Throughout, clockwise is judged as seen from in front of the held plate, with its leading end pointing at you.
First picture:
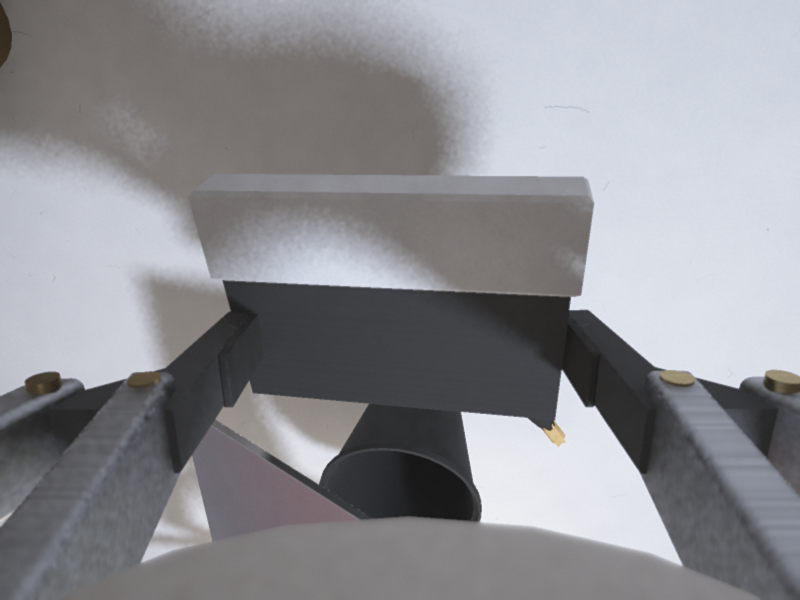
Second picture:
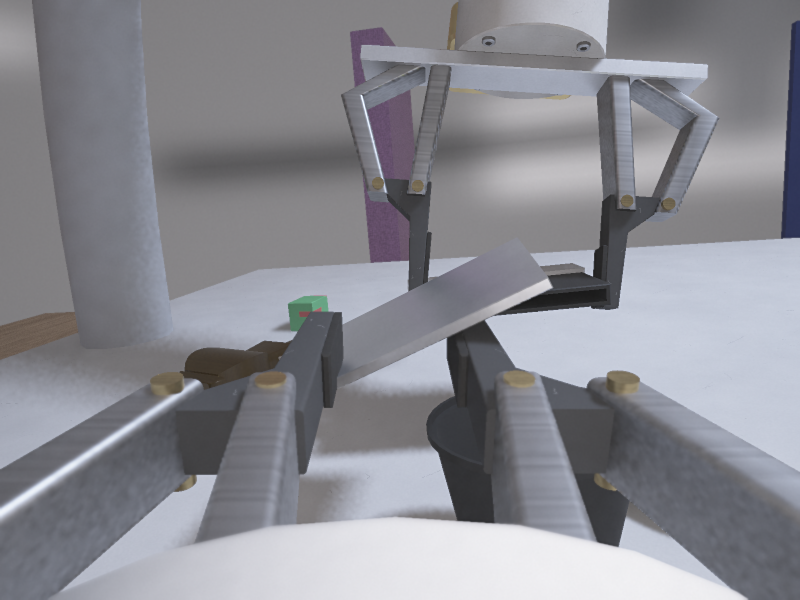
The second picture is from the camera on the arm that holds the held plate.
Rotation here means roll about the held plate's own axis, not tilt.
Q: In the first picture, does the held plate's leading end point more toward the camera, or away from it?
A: toward
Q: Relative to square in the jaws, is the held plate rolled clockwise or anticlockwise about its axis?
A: clockwise
